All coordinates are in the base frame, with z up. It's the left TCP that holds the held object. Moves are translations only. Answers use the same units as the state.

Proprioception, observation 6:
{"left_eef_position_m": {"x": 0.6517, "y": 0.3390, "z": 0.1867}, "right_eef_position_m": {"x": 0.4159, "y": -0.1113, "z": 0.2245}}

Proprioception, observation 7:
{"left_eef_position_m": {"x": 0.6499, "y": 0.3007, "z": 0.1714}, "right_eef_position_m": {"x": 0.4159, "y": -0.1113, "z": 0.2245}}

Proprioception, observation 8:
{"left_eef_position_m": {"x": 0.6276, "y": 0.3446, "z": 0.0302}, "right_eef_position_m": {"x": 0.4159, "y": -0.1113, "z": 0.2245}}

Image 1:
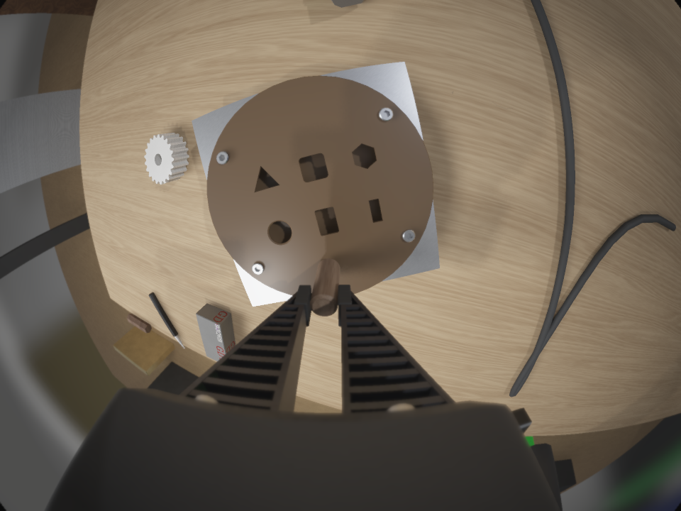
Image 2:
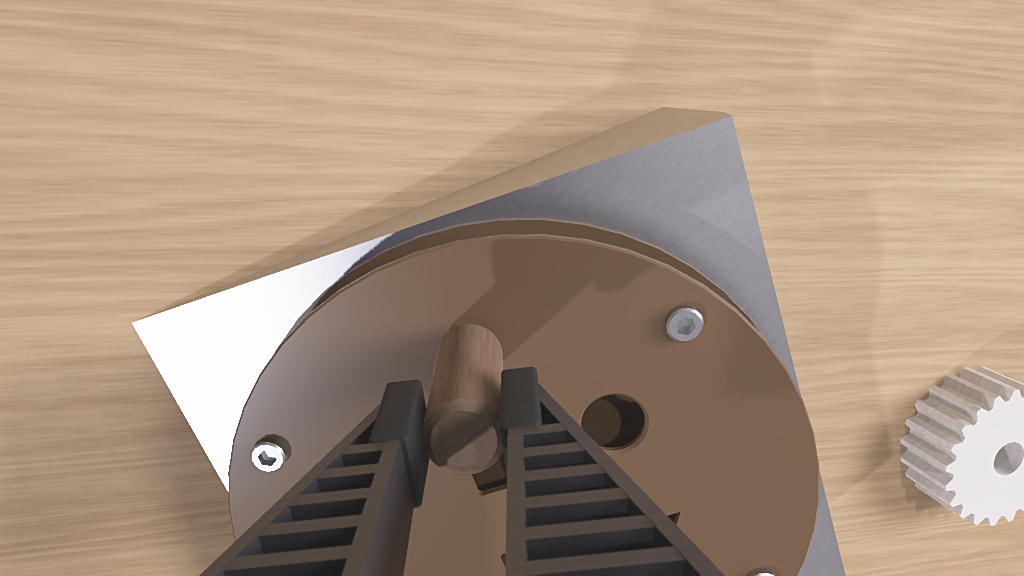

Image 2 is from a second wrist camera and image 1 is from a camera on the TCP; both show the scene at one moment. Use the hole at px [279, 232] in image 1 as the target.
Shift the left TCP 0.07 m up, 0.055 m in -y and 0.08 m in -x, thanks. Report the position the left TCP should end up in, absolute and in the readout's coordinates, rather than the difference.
{"x": 0.5476, "y": 0.2896, "z": 0.1002}

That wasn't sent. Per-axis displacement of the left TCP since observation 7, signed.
{"x": -0.0223, "y": 0.0439, "z": -0.1412}
